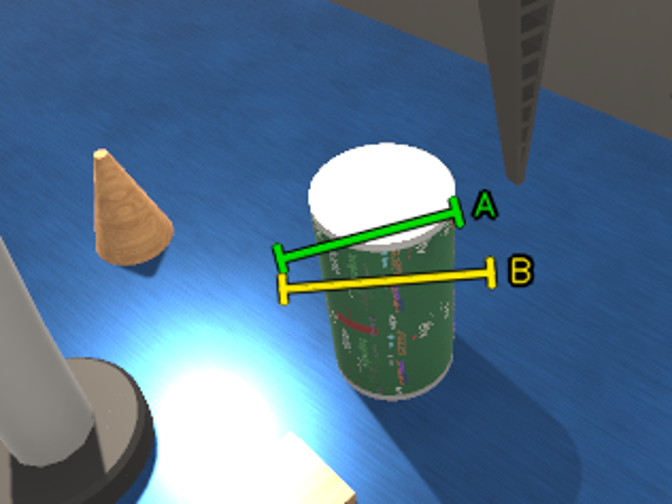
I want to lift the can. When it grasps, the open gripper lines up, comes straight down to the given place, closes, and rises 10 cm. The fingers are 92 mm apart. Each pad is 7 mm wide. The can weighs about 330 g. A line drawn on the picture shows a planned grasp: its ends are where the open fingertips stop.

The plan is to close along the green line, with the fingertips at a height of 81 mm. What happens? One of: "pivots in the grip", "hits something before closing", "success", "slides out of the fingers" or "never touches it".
success
